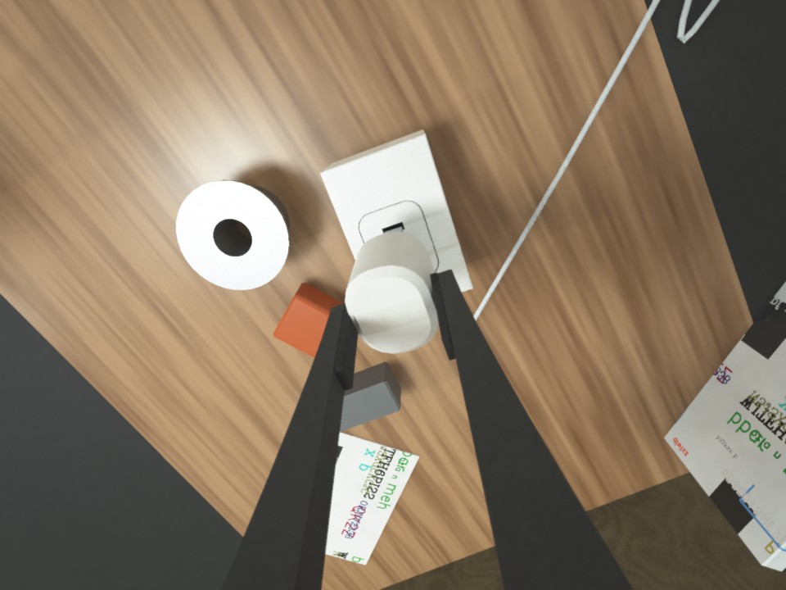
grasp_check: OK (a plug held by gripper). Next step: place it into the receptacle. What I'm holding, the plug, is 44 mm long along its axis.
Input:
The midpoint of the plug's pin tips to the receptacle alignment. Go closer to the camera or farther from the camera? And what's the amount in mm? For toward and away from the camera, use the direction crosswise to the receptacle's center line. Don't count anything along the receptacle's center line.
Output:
0.1 mm farther

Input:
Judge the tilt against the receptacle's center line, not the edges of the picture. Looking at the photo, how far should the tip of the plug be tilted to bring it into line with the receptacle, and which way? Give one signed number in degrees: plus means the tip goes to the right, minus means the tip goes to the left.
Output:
-2°

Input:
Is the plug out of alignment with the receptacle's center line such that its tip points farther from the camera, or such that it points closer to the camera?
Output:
Closer

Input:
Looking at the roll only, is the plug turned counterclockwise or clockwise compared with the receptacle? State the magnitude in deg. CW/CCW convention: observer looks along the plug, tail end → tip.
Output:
0°
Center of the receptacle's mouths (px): (399, 245)
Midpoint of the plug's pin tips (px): (399, 247)
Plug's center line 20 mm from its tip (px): (396, 273)
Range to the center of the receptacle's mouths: 16.1 cm
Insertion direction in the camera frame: [0.03, -0.39, 0.92]
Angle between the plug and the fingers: 4°
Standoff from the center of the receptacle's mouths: 2.0 mm
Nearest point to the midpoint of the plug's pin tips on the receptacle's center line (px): (399, 247)
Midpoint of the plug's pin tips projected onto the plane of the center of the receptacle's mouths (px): (399, 245)
